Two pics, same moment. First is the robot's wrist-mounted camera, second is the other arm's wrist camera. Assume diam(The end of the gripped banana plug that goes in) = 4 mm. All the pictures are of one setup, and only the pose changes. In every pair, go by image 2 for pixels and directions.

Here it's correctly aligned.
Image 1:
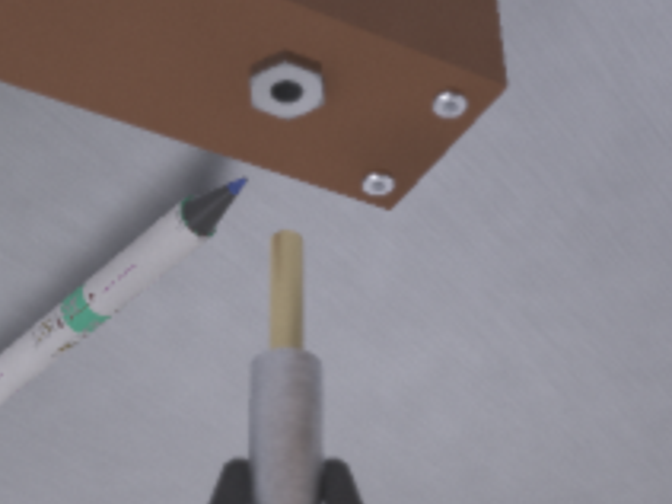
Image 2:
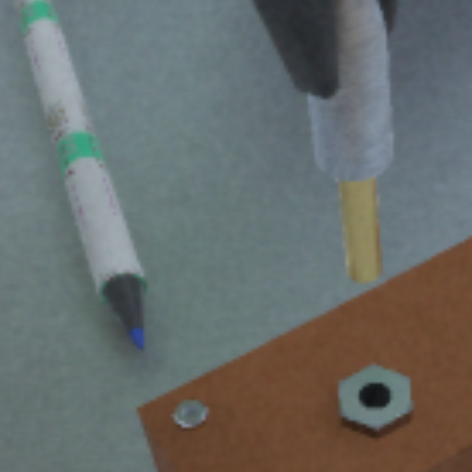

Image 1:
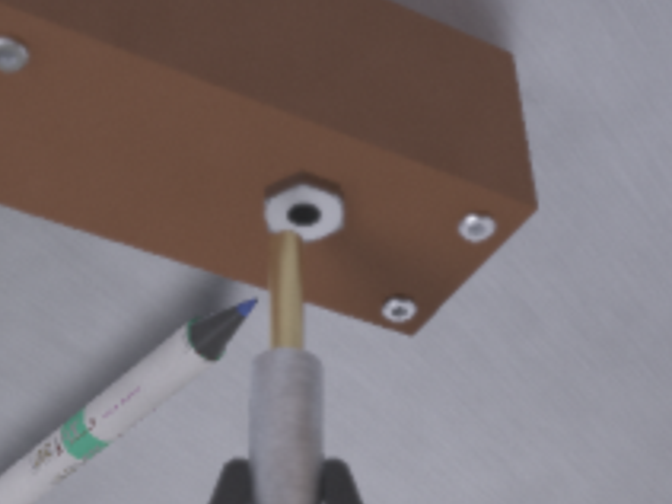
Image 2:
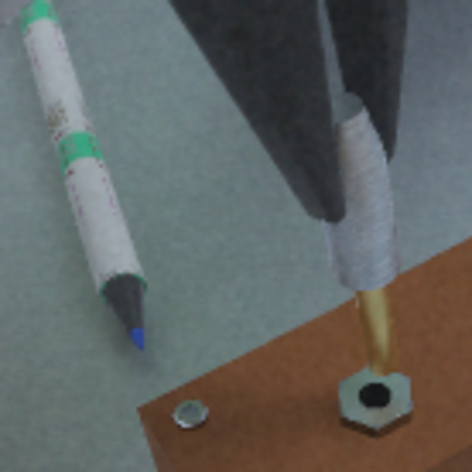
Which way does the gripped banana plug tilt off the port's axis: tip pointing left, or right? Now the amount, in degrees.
right, 4°

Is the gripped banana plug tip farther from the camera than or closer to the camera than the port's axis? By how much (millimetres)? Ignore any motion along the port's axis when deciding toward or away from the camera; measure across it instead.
farther, 1.6 mm

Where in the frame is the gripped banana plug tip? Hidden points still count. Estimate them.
(384, 367)

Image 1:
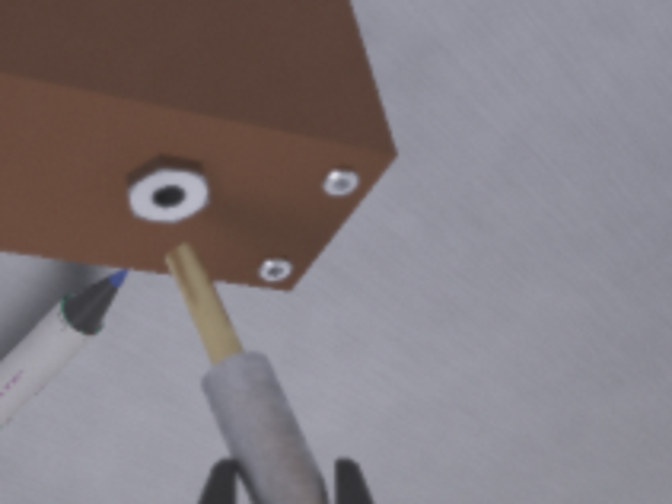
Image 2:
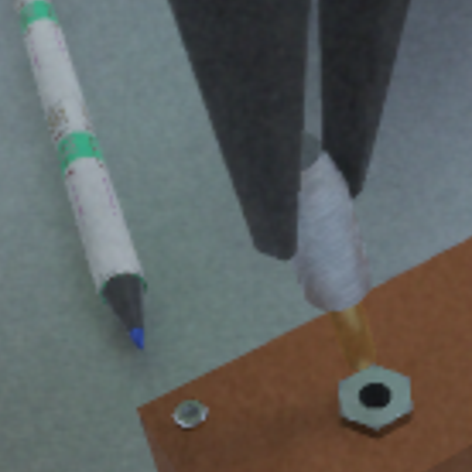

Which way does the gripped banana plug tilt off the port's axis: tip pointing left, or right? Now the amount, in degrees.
right, 6°

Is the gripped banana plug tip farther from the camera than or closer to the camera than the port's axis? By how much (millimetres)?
farther, 0.6 mm

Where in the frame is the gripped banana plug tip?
(361, 358)

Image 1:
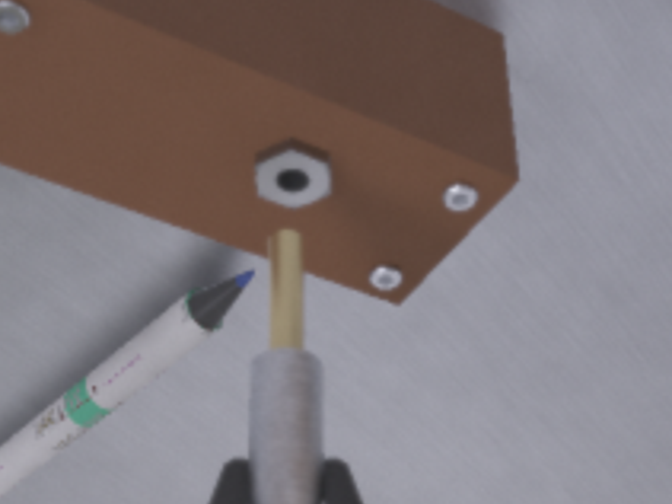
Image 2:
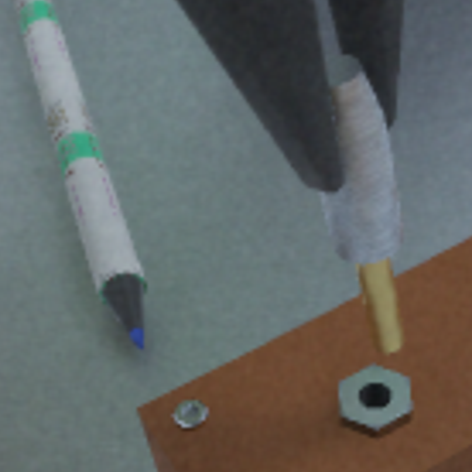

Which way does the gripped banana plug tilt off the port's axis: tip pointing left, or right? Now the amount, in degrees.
right, 5°

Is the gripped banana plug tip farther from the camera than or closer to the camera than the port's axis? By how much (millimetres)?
closer, 0.9 mm

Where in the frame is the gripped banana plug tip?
(388, 343)

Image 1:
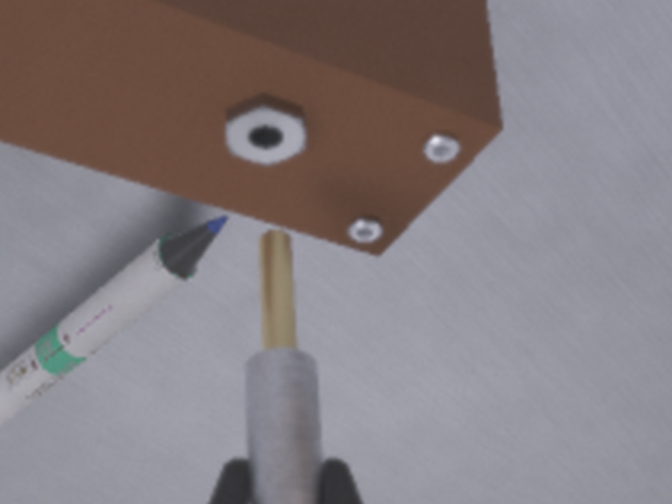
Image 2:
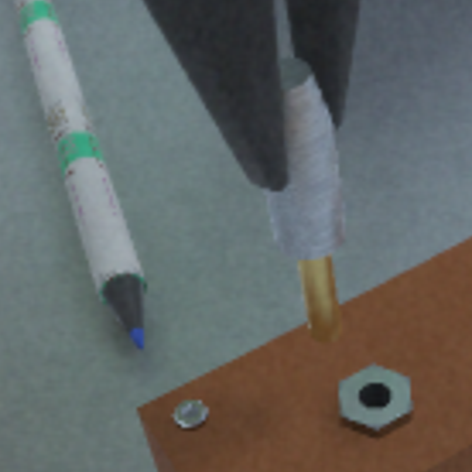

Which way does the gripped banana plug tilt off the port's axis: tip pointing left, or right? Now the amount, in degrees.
right, 1°

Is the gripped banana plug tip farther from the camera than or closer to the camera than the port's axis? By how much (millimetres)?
farther, 2.5 mm

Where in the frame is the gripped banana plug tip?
(326, 333)
